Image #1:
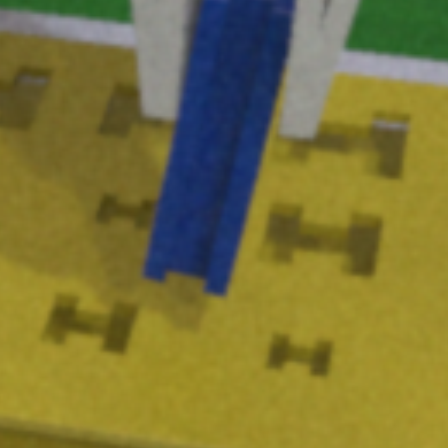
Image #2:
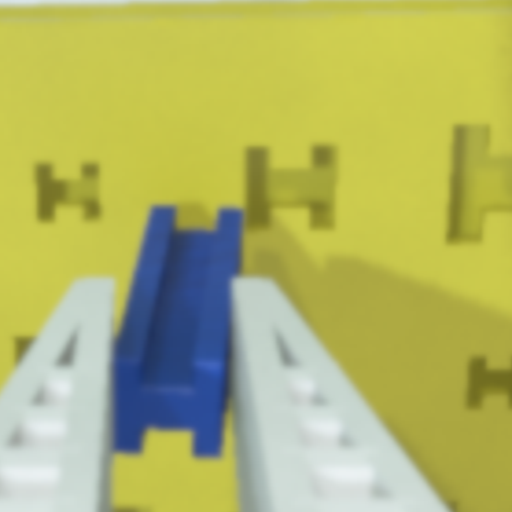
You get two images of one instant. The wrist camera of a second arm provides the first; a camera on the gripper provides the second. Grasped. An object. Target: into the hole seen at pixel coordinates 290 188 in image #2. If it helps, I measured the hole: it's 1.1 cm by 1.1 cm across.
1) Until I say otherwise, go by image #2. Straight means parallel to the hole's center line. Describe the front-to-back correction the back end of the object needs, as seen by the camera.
Leaning toward the camera
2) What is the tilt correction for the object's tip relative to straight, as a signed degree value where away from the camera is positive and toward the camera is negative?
+2°
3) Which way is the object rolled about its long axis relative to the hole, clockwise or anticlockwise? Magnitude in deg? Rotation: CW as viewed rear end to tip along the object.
Clockwise, 1°
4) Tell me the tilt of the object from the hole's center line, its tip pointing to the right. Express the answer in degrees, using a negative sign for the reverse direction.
6
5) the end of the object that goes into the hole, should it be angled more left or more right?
left
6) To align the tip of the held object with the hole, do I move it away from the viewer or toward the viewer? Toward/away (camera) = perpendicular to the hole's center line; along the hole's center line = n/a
Toward
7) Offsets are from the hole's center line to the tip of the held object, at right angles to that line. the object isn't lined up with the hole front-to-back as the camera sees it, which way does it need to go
forward, toward the camera
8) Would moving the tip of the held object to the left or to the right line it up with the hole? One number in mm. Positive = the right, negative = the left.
12.1
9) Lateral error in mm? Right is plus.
-12.1 mm
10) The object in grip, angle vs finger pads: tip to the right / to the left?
Right
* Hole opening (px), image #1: (90, 323)
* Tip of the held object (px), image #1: (189, 267)
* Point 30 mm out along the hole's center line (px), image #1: (105, 117)
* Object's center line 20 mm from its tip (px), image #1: (223, 127)
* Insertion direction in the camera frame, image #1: [0.00, 0.74, 0.67]
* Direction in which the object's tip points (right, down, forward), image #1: [-0.11, 0.75, 0.65]
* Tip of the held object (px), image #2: (197, 247)
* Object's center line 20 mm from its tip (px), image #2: (182, 324)
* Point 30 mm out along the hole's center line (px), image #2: (314, 283)
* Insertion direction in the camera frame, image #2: [0.00, -0.41, 0.91]
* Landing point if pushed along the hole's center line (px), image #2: (195, 224)
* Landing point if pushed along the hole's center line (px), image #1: (184, 316)
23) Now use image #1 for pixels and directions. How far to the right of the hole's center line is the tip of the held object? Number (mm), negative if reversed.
12.0
